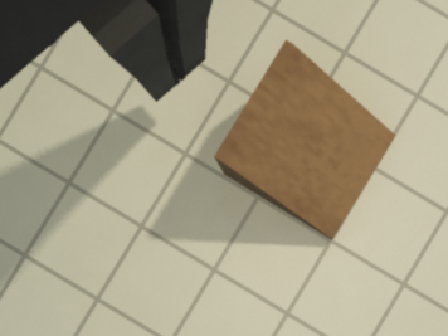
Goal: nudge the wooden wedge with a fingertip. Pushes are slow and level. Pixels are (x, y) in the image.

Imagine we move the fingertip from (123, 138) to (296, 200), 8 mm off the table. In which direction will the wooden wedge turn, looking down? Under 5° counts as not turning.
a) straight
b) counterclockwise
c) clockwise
b
